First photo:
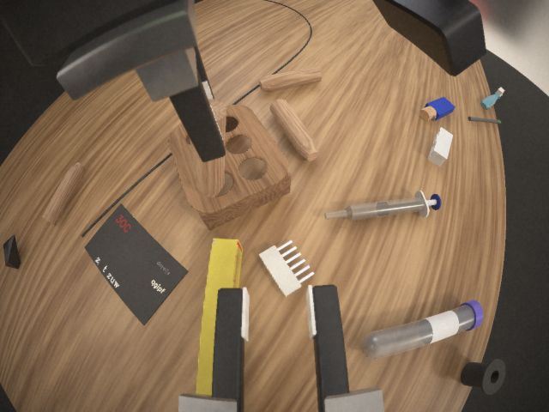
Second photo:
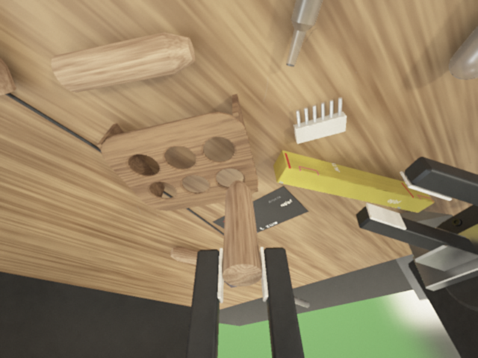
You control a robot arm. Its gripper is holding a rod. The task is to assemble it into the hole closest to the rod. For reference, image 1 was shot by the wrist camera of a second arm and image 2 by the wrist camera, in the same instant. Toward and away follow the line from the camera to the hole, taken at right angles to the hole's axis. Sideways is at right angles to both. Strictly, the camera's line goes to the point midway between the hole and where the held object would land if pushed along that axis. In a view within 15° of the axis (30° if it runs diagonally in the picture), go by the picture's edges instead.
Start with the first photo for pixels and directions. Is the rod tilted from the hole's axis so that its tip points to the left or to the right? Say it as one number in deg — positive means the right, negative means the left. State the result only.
-11

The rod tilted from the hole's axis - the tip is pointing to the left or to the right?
Left

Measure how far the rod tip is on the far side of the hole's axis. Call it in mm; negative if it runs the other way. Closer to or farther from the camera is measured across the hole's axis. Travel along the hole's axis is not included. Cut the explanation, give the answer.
-4.4

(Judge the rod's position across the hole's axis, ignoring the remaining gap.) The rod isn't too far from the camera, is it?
No, it isn't.
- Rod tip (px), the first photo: (210, 191)
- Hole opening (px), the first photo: (218, 182)
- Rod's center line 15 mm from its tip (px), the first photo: (209, 177)
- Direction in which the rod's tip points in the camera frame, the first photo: [-0.18, 0.48, 0.86]
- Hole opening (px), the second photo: (229, 179)
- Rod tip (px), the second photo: (238, 186)
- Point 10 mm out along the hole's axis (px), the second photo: (229, 190)
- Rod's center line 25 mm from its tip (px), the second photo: (239, 211)
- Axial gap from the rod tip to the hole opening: 1.1 mm
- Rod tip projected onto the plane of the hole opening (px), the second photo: (238, 184)
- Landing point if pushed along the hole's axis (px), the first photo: (211, 191)

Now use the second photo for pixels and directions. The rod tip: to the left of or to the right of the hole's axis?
Right
